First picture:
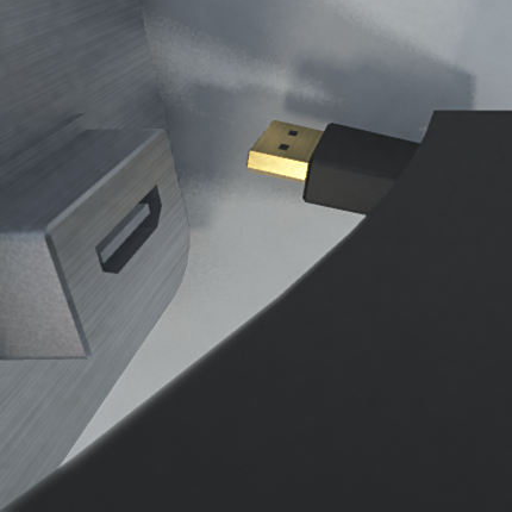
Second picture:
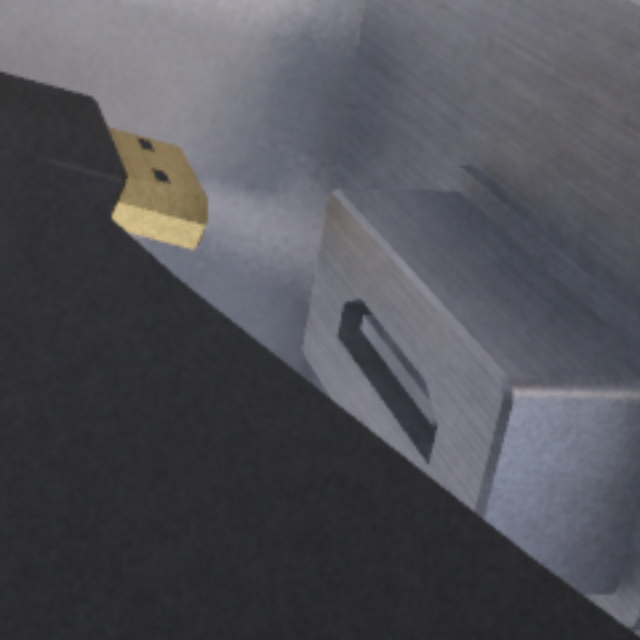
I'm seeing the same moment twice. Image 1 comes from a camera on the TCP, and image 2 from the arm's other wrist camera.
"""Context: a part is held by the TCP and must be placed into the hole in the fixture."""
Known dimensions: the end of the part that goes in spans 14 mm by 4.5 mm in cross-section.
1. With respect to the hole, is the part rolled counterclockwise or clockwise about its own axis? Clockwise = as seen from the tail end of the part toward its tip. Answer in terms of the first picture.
clockwise
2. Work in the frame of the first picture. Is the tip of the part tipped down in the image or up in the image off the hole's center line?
up
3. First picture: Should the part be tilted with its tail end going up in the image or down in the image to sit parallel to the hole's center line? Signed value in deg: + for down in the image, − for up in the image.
-13.2
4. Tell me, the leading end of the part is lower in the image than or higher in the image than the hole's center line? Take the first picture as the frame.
higher
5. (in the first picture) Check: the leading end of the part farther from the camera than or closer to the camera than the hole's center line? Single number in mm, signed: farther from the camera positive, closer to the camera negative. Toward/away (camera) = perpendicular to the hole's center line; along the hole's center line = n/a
+23
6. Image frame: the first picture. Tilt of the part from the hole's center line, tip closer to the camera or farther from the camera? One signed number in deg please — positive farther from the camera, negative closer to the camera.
-7.9
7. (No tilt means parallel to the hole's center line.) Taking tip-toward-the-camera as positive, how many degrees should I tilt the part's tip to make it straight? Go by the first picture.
-7.9 degrees
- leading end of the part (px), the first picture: (259, 146)
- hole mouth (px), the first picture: (133, 231)
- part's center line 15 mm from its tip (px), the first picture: (352, 167)
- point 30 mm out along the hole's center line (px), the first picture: (384, 228)
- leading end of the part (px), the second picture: (186, 190)
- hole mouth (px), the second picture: (385, 366)
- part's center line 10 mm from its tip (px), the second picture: (88, 164)
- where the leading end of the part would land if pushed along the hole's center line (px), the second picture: (260, 191)
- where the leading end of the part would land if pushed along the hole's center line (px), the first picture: (214, 147)
